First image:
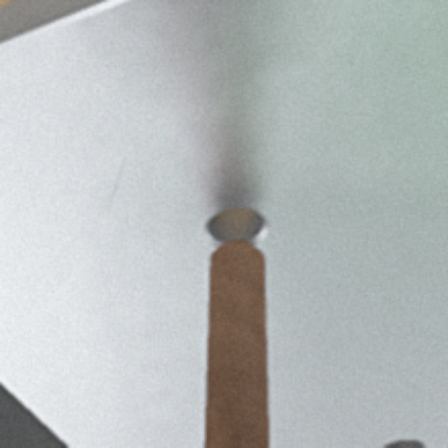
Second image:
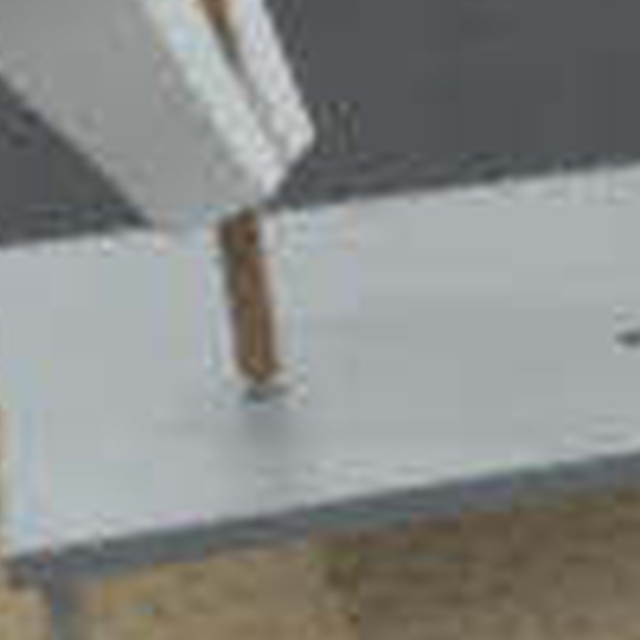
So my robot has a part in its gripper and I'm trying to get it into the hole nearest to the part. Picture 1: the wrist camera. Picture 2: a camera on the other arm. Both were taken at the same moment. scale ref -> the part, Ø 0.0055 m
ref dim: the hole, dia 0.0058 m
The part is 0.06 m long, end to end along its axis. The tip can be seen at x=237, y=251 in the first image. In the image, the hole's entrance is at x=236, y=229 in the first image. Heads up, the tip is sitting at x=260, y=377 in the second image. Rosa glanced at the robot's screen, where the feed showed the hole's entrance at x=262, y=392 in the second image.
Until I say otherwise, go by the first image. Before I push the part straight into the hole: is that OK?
Not yet. Swing the part's back end 4.5 degrees right, pivoting on its tip. Then push it straight in.
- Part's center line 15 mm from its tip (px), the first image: x=237, y=433
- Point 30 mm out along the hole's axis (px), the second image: x=237, y=172
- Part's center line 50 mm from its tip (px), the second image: x=204, y=8
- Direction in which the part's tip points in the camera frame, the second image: [0.04, 0.90, 0.43]
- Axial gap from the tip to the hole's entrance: 2 mm
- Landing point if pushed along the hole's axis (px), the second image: x=262, y=392
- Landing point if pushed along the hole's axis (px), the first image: x=235, y=229
